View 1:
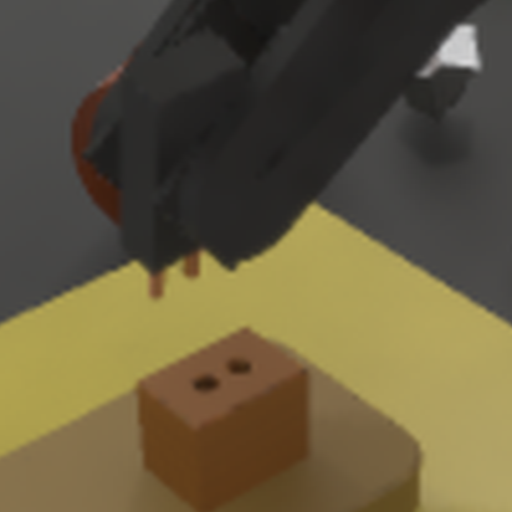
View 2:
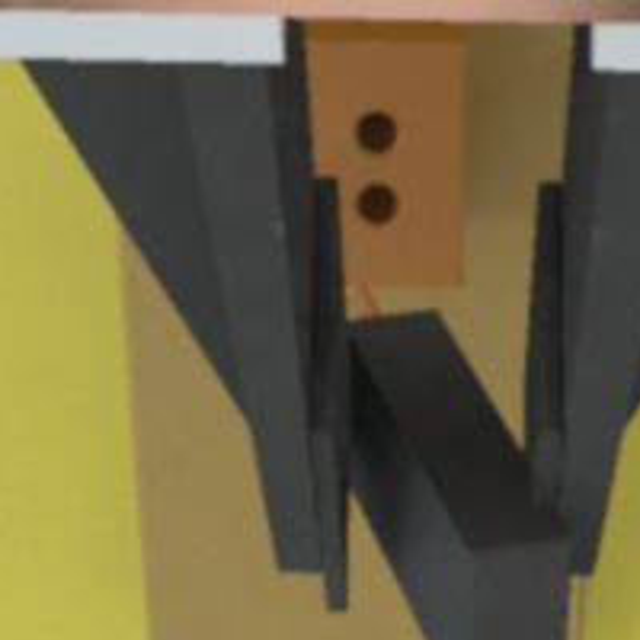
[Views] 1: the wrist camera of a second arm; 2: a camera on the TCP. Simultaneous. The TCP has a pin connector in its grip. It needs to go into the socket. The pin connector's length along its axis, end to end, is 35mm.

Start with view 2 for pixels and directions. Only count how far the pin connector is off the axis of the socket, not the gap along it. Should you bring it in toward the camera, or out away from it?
In toward the camera
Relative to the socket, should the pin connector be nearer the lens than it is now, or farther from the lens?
Nearer
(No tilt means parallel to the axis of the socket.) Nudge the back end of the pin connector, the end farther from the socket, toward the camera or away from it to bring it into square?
Toward the camera
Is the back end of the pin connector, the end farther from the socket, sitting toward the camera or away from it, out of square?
Away from it
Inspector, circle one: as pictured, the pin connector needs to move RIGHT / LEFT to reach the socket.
Right
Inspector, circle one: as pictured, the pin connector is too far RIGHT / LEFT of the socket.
Left
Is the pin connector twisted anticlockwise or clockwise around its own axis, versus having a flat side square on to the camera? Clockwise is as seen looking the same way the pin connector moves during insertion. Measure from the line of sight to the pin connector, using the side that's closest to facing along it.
clockwise
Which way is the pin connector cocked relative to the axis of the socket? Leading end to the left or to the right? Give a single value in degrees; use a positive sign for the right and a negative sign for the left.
-17
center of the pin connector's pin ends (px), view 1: (173, 282)
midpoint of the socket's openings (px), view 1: (222, 373)
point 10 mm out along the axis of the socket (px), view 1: (218, 307)
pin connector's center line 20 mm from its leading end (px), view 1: (179, 167)
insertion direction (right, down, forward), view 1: [0.03, 0.79, 0.61]
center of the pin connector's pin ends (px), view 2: (355, 330)
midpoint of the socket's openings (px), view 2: (377, 170)
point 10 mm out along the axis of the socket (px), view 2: (373, 221)
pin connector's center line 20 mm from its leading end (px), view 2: (442, 490)
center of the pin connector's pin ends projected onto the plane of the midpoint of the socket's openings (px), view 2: (361, 244)
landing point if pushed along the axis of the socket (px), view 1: (181, 387)
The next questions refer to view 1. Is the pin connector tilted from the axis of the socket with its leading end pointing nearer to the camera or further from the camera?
further
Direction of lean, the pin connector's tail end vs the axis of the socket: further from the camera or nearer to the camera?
nearer
